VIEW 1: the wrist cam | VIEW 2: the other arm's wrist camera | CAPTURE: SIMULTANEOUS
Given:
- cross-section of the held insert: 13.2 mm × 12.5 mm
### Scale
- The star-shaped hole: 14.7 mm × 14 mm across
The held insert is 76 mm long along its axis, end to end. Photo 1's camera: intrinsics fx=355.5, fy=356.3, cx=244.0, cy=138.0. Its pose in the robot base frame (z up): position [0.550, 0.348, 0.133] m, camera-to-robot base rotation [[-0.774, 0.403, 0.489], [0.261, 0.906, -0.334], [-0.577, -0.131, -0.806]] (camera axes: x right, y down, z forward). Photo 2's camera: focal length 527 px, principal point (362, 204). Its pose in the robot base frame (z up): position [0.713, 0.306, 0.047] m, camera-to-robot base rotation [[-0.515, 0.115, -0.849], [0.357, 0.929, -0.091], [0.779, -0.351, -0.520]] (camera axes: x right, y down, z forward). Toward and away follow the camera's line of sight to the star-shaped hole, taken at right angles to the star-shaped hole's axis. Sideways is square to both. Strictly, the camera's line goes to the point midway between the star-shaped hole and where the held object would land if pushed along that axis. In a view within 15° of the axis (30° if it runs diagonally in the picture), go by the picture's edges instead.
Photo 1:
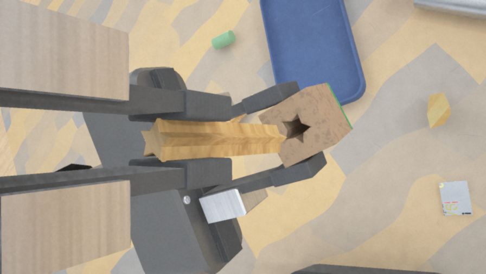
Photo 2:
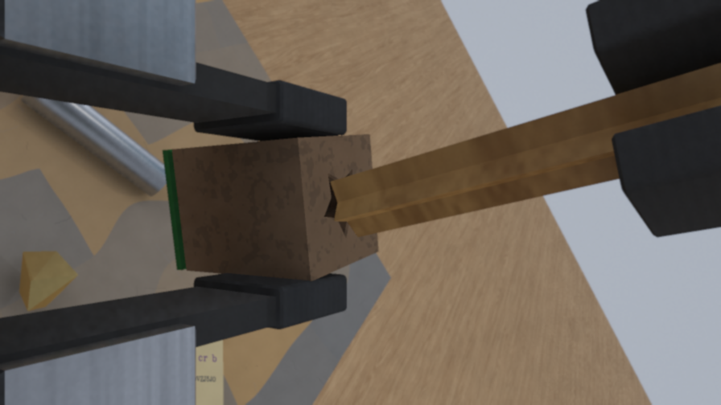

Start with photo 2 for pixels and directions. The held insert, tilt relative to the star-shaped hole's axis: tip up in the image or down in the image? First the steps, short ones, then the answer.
Tip at (347, 205)
50 mm back along its center line: (603, 137)
If it were straight, that would be at (613, 203)
The difference has a component of 66.6 px up in the image
At about 6.37 px/mm, that's 66.6 / 6.37 = 10.5 mm
Its back end leans asin(10.5 / 50) = 12° that way, so its tip points down in the image
Final answer: Down
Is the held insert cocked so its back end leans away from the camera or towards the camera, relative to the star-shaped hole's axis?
Towards
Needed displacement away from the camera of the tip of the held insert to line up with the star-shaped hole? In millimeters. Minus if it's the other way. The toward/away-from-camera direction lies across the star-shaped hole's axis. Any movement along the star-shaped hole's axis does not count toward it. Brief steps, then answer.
Photo 2: tip at (347, 205), star-shaped hole at (343, 201)
Photo 1: tip at (274, 139), star-shaped hole at (295, 129)
Let g be the gap along the axis, d the offset away from photo 2's camera, and s the offset downward in photo 2
s ≈ 0.9 mm
In photo 2 it looks 0.9 mm out along the axis: 0.83 g + 0.55 d = 0.9
In photo 1 it looks 11.0 mm out along the axis: 0.36 g - 0.92 d + 0.12 s = 11.0
Solving: g = 7.1 mm, d = -9.1 mm
Final answer: 9.1
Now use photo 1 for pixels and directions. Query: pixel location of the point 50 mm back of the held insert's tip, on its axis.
(209, 140)
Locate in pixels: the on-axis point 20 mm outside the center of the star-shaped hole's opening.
(280, 137)
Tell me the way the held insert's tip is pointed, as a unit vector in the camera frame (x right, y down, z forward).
[0.55, 0.00, 0.84]
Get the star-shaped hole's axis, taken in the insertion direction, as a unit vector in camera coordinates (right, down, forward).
[0.45, -0.19, 0.87]
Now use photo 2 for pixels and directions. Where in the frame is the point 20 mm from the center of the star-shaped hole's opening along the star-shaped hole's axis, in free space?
(423, 200)
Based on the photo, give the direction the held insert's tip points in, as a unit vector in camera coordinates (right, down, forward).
[-0.81, 0.21, 0.54]
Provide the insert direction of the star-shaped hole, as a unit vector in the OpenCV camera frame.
[-0.85, 0.01, 0.52]
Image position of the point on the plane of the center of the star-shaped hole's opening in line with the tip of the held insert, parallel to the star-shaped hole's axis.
(319, 205)
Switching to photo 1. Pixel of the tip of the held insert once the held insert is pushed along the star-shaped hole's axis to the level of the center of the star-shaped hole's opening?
(280, 136)
